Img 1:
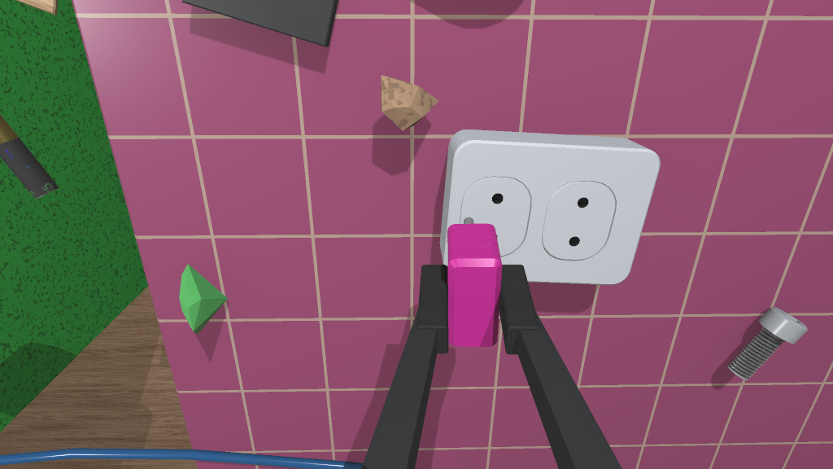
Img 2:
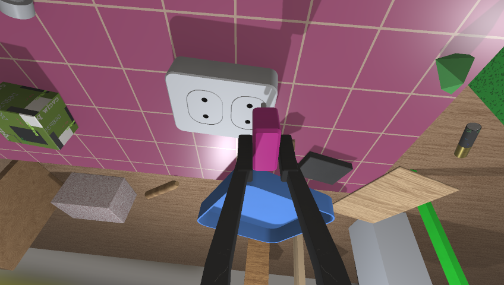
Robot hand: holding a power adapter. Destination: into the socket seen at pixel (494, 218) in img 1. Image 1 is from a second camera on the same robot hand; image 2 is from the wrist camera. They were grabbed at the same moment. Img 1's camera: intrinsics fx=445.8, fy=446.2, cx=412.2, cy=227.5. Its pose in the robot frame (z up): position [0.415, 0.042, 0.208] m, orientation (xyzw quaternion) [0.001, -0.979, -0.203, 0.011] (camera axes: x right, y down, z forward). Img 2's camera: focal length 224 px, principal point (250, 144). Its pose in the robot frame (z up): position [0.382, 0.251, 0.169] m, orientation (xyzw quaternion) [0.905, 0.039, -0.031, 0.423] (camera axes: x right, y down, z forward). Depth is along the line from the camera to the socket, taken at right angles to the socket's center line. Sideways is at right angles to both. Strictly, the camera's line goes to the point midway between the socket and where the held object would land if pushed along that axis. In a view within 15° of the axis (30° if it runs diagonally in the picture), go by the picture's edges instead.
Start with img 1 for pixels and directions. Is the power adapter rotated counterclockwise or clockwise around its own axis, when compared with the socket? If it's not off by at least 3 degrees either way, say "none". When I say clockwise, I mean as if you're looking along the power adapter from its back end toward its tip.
counterclockwise
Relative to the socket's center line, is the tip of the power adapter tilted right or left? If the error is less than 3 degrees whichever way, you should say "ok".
right
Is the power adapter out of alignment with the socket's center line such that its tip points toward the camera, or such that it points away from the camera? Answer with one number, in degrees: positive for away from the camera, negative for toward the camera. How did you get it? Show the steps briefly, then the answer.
Tip at (468, 239)
30 mm back along its center line: (471, 281)
If it were straight, that would be at (478, 273)
The difference has a component of 5.6 px away from the camera
At about 2.28 px/mm, that's 5.6 / 2.28 = 2.5 mm
Its back end leans asin(2.5 / 30) = 5° that way, so its tip points toward the camera
=> -5
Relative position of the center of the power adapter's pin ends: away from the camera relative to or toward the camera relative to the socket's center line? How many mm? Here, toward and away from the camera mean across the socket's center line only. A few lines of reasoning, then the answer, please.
Img 1: tip at (468, 239), socket at (494, 218)
Img 2: tip at (263, 114), socket at (248, 114)
Let g be the gap along the axis, d the offset away from img 1's camera, and s the offset to the right in img 1
s ≈ -14.4 mm
In img 1 it looks 3.2 mm out along the axis: 0.42 g + 0.9 d + 0.08 s = 3.2
In img 2 it looks -1.9 mm out along the axis: 0.68 g - 0.65 d + 0.34 s = -1.9
Solving: g = 6.2 mm, d = 1.9 mm
=> 1.9 mm away
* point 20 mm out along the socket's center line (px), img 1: (504, 237)
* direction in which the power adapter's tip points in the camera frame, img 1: [0.06, -0.51, 0.86]
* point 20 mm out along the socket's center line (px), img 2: (246, 130)
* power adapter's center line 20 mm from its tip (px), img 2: (264, 129)
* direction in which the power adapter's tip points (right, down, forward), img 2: [0.00, -0.68, 0.73]
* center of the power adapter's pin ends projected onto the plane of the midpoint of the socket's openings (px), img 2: (263, 109)
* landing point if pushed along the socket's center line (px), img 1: (466, 234)
